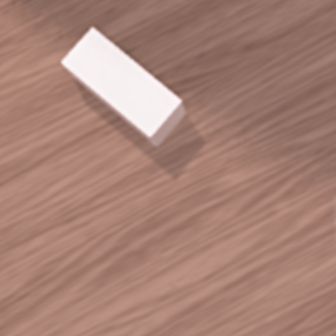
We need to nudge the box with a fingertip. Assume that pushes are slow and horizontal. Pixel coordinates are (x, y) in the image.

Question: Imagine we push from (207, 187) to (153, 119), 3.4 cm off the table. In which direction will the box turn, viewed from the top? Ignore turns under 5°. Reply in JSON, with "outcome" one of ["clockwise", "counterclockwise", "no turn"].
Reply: {"outcome": "no turn"}
